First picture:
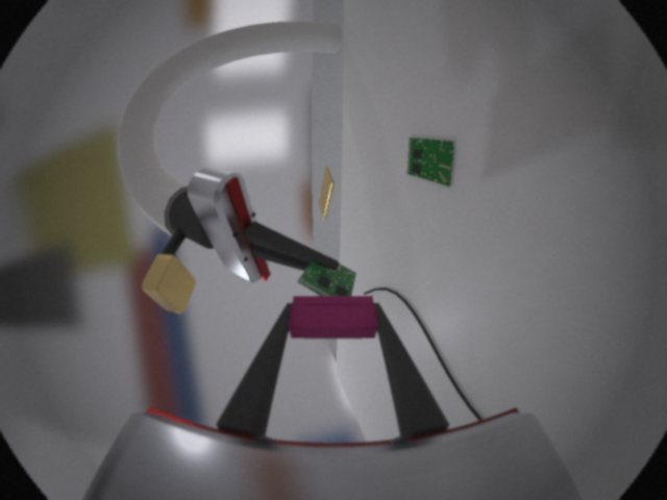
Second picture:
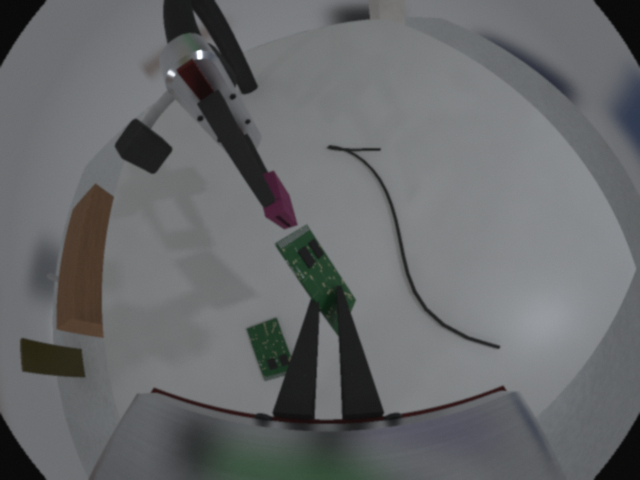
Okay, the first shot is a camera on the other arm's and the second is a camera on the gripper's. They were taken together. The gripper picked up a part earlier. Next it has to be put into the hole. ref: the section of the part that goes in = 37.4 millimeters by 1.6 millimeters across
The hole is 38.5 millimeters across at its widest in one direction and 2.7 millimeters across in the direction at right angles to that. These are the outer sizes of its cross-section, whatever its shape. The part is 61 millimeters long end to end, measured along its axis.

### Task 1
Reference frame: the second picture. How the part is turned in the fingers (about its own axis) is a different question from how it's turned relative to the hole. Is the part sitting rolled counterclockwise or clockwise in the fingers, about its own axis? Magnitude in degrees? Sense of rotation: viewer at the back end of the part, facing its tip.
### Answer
counterclockwise, 23°
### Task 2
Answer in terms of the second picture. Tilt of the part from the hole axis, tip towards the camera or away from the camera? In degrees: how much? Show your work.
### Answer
If it were straight, the part would be seen about 81° from end-on
It's seen about 89° from end-on
Its back end leans 89 - 81 = 8° away from the camera, so its tip points towards the camera
So: towards, 8°
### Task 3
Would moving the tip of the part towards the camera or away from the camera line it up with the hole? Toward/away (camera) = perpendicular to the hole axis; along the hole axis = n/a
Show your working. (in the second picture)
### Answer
The second picture: tip at (292, 232), hole at (284, 222)
The first picture: tip at (322, 295), hole at (333, 301)
Let g be the gap along the axis, d the offset away from the second picture's camera, and s the offset to the right in the second picture
s ≈ 3.0 mm
In the second picture it looks 7.0 mm out along the axis: 0.98 g + 0.22 d = 7.0
In the first picture it looks -6.5 mm across the axis (right is positive): 0.99 d + 0.14 s = -6.5
Solving: g = 8.7 mm, d = -7.0 mm
So: away
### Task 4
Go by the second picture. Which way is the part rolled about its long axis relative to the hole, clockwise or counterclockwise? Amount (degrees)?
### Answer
counterclockwise, 27°
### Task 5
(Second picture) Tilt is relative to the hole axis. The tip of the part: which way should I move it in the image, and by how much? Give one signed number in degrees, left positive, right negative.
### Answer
-18°
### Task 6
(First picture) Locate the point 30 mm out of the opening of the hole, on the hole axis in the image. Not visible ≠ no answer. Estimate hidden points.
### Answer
(333, 270)
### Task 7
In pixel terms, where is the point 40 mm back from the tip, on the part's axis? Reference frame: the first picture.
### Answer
(333, 272)
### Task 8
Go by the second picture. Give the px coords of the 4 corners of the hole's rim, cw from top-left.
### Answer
(274, 216), (279, 215), (291, 226), (288, 227)
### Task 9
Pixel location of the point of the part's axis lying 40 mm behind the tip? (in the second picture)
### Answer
(330, 290)
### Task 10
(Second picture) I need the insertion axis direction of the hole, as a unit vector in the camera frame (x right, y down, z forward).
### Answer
[-0.28, -0.95, 0.10]
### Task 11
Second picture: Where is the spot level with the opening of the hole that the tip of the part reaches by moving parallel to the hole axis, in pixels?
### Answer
(288, 218)
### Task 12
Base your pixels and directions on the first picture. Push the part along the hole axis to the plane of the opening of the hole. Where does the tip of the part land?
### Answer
(322, 306)
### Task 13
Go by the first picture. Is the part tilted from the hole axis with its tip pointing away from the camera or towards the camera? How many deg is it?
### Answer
towards, 16°
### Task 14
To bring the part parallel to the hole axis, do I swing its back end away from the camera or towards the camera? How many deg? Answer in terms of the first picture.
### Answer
towards, 16°
